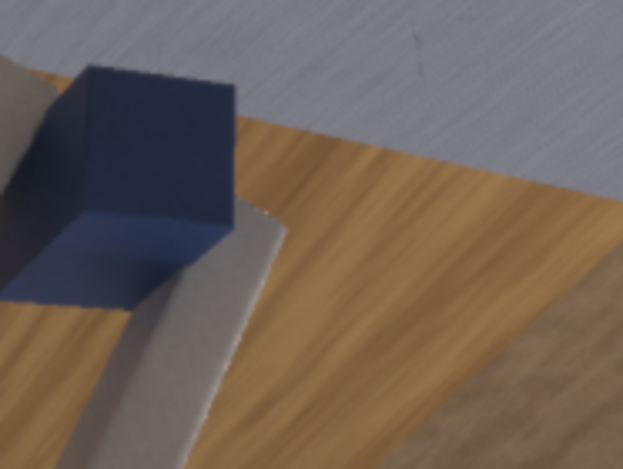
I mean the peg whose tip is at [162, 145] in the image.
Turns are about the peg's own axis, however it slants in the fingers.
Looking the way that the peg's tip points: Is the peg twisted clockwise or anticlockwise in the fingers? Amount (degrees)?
26° clockwise
